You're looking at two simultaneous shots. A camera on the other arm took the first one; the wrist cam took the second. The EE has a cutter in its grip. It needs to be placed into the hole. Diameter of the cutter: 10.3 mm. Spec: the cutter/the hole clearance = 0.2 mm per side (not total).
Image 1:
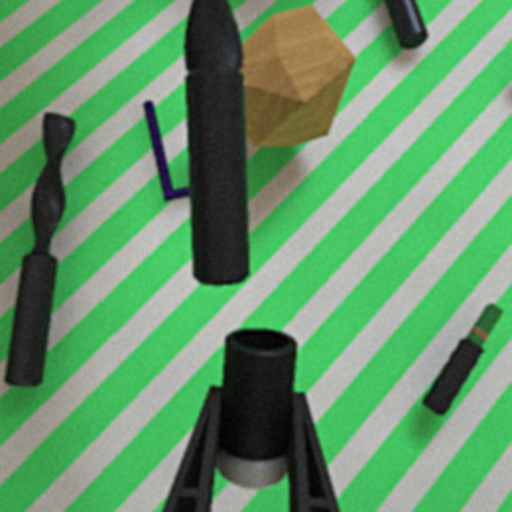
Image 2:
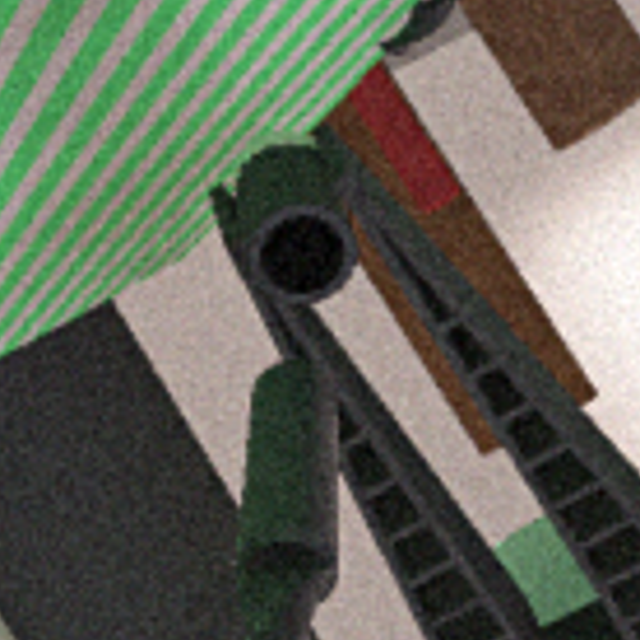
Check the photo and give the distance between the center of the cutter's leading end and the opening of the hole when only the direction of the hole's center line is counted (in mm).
13.7
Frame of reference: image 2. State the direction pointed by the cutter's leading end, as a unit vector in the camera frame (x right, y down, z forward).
[0.04, -0.39, 0.92]
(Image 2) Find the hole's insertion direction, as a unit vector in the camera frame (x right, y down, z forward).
[-0.07, -0.39, 0.92]
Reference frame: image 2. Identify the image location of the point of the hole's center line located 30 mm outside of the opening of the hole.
(330, 368)
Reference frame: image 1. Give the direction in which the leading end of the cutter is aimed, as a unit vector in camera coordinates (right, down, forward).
[0.03, 0.99, 0.10]
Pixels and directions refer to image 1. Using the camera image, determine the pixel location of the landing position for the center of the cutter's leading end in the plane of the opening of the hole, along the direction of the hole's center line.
(217, 354)
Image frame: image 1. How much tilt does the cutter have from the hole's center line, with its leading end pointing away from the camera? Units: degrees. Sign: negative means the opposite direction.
-3
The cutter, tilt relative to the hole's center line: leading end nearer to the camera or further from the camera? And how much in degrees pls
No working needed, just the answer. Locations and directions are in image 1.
3° nearer
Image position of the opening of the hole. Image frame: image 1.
(261, 339)
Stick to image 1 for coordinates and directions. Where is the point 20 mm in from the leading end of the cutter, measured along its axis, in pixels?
(217, 168)
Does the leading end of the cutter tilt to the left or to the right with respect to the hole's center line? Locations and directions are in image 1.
Right
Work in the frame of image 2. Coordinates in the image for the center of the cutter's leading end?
(294, 393)
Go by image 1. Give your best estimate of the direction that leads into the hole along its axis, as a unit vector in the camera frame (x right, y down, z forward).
[-0.07, 0.98, 0.16]
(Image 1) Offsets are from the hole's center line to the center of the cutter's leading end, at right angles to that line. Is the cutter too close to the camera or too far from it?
Too close
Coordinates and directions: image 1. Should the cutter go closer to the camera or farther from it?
Farther
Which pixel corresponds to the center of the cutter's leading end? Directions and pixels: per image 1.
(221, 280)
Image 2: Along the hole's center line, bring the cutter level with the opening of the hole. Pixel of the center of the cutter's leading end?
(283, 341)
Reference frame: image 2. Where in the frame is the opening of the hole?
(302, 255)
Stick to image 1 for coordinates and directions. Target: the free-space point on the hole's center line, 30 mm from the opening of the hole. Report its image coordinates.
(272, 186)
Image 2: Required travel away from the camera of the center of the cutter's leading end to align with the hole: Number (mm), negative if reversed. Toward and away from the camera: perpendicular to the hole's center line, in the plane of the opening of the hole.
-11.2
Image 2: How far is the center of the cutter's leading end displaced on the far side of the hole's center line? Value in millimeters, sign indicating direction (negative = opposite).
11.2
